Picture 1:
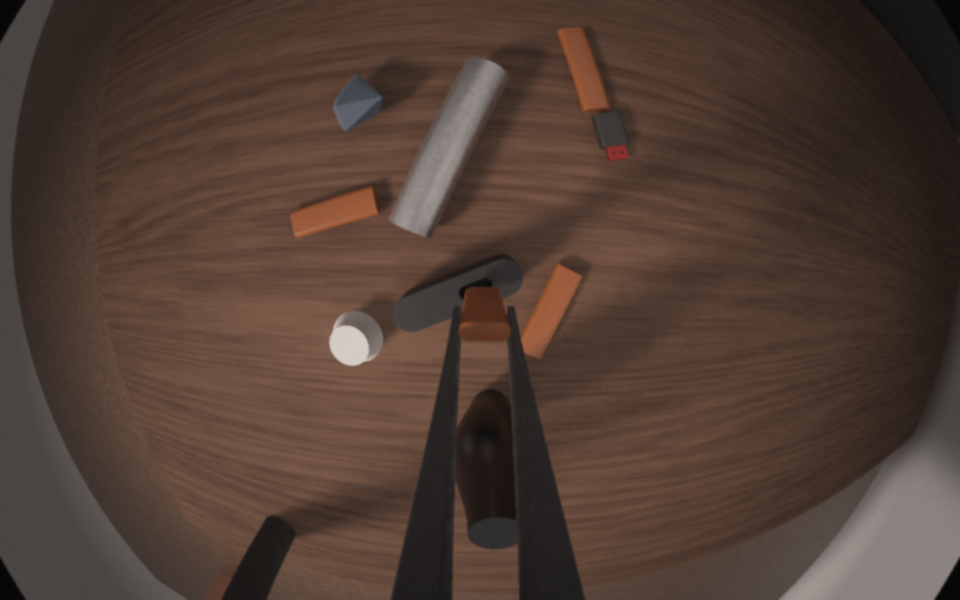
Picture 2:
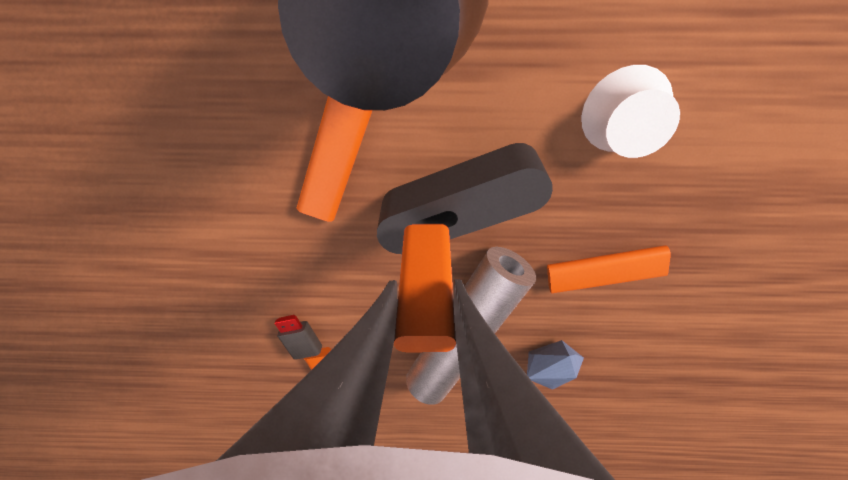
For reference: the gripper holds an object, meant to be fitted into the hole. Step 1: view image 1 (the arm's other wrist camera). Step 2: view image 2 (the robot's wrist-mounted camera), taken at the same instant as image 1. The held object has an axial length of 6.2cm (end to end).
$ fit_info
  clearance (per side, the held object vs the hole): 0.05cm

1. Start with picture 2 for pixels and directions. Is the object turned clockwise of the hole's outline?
Yes.
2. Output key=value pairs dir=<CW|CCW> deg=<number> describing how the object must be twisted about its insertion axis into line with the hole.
dir=CCW deg=22
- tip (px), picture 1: (483, 293)
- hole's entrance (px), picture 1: (475, 289)
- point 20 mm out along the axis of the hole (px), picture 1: (475, 297)
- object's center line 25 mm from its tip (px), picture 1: (483, 305)
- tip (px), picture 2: (426, 231)
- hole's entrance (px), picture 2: (435, 223)
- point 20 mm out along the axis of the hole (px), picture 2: (436, 249)
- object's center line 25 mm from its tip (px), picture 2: (426, 268)
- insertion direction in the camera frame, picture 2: [0.01, -0.58, 0.82]
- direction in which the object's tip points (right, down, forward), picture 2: [0.01, -0.58, 0.82]
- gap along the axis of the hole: 8.0 mm
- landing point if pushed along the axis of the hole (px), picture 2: (426, 221)
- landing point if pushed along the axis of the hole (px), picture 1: (482, 290)
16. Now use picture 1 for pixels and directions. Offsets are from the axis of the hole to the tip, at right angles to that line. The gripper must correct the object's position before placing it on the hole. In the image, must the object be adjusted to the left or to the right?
To the left
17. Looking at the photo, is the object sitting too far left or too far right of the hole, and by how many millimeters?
Too far right, 4.2 mm
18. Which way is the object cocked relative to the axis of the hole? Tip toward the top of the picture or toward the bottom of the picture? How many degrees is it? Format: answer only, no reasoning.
0 degrees
